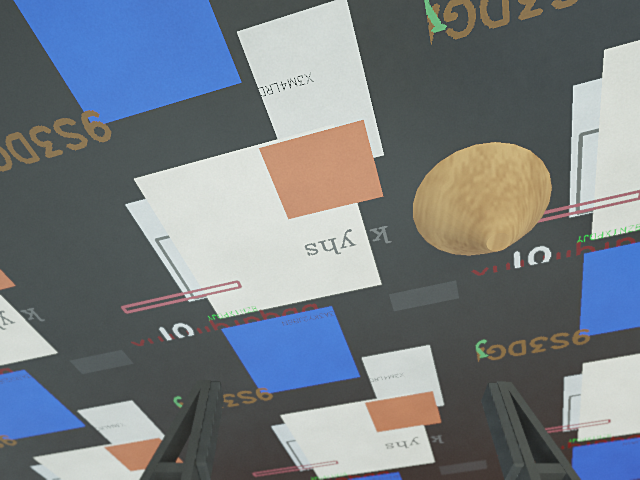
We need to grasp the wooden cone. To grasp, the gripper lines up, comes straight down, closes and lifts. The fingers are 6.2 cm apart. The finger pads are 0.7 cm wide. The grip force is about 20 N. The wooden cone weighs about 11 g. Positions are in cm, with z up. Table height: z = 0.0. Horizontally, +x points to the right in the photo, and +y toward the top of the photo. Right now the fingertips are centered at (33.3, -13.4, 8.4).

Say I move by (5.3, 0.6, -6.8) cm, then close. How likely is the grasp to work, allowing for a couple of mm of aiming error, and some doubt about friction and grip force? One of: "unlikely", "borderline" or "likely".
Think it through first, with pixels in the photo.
Open fingertips: (407, 203) and (590, 205)
Their height above the table: 1.6 cm
Way in: clear.
The fingers overlap it by 0.4 cm from their tips.
They meet a corner or a slope.
That's too steep for friction to hold.
Answer: unlikely
